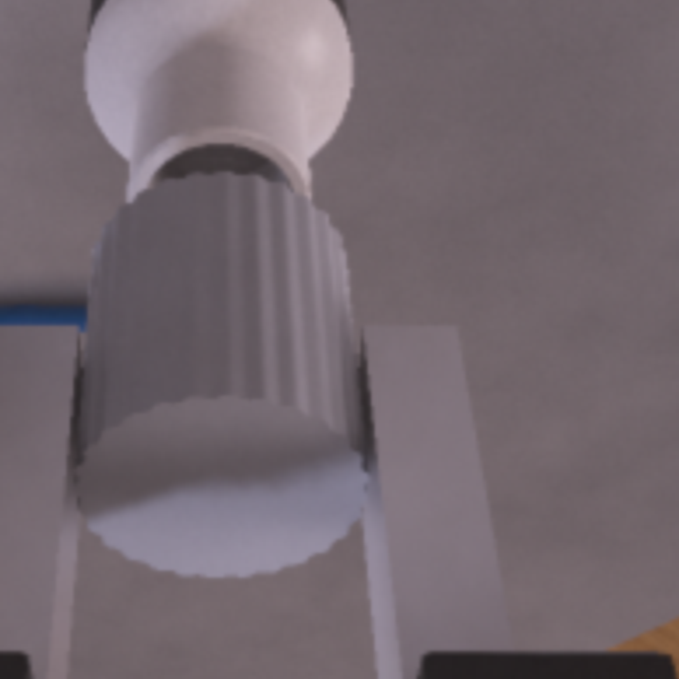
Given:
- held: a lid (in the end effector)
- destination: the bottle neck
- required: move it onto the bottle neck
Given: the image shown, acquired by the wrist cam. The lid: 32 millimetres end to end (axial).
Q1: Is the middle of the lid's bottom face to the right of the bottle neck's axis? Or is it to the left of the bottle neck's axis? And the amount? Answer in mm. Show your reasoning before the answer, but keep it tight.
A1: Leading end at (218, 271), bottle neck at (219, 203)
Gap along the axis ≈ 11.8 mm
Pushed straight on, it lands at (218, 203)
Its miss has a component of 1.0 px left
Scale that way ≈ 8.37 px/mm
Offset = 1.0 / 8.37 = 0.1 mm
Final answer: Left, 0.1 mm
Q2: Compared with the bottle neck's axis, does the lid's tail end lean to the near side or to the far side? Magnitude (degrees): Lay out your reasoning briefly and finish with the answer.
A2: If it were straight, the lid would be seen about 43° from end-on
It's seen about 43° from end-on
Its tail end leans 43 - 43 = 0°
Final answer: 0°
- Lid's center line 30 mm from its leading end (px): (220, 478)
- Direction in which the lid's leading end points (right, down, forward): [0.00, -0.73, 0.68]
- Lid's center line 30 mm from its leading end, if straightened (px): (220, 478)
